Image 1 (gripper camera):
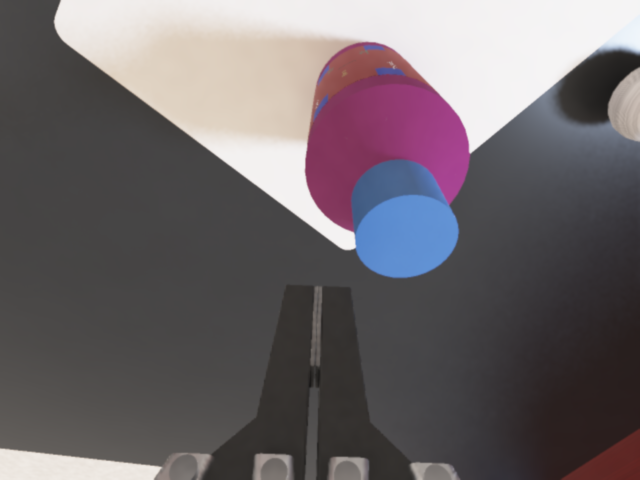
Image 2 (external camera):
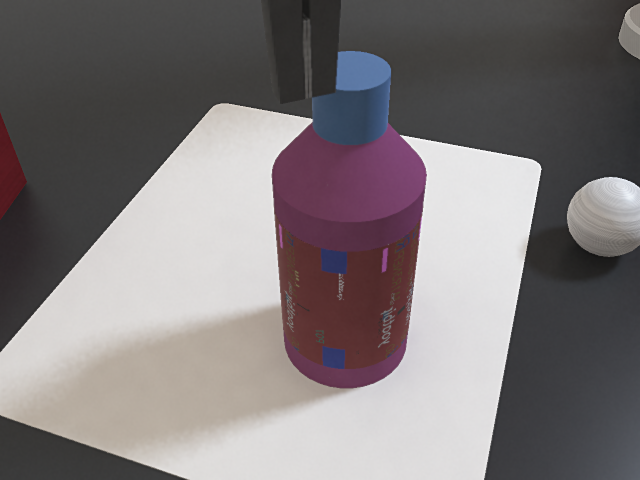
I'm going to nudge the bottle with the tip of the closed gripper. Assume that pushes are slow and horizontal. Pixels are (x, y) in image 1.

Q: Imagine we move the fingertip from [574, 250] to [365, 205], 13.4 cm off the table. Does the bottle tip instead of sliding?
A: Yes.
